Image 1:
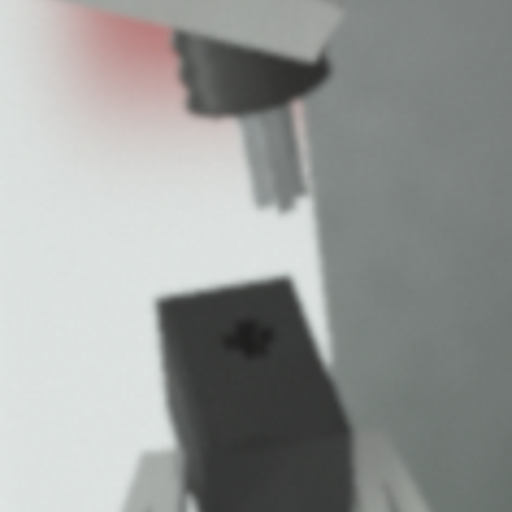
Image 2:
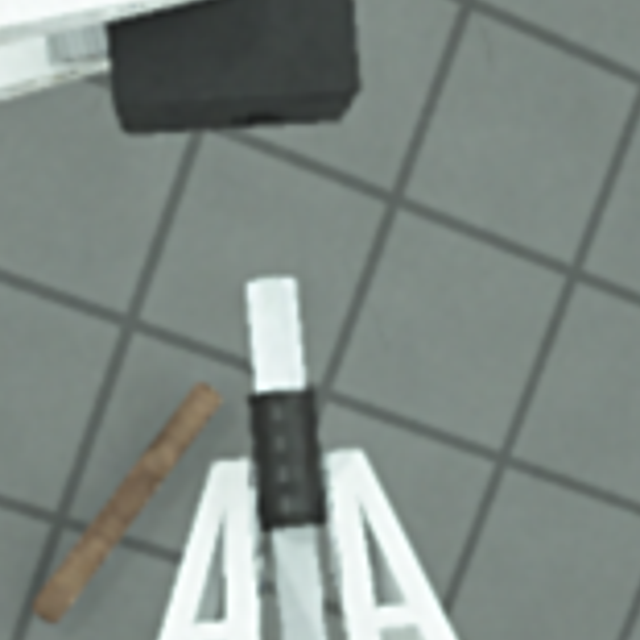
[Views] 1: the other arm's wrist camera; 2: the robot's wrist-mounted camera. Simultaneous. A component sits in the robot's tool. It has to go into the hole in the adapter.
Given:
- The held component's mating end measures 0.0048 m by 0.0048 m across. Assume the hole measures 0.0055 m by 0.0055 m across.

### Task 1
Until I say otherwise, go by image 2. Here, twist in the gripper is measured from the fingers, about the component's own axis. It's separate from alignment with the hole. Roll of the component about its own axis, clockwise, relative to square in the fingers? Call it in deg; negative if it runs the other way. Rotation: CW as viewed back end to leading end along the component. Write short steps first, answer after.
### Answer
Across its leading end, its midline runs from [247, 283] to [294, 279]
Square in the fingers, that would run from [247, 283] to [294, 279]
So it's rolled about 0°
=> 0
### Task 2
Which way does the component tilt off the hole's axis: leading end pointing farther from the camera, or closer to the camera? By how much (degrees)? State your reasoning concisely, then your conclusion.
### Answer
If it were straight, the component would be seen about 87° from end-on
It's seen about 80° from end-on
Its back end leans 87 - 80 = 7° closer to the camera, so its leading end points farther from the camera
=> farther, 7 degrees
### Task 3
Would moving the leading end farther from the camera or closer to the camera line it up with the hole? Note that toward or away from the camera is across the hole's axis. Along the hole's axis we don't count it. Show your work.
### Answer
Image 2: leading end at [270, 281], hole at [259, 118]
Image 1: leading end at [280, 198], hole at [251, 338]
Let g be the gap along the axis, d the offset away from image 2's camera, and s the offset to the right in image 2
s ≈ -0.3 mm
In image 2 it looks 16.2 mm out along the axis: 0.99 g + 0.15 d = 16.2
In image 1 it looks 3.3 mm across the axis (right is positive): 0.97 d - 0.25 s = 3.3
Solving: g = 15.9 mm, d = 3.3 mm
=> closer
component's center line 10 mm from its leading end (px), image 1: [262, 104]
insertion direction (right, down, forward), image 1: [-0.01, 0.70, 0.72]
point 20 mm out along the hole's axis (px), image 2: [277, 321]
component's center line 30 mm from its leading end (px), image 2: [298, 573]
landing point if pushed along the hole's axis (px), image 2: [257, 124]
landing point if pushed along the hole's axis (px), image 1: [284, 333]
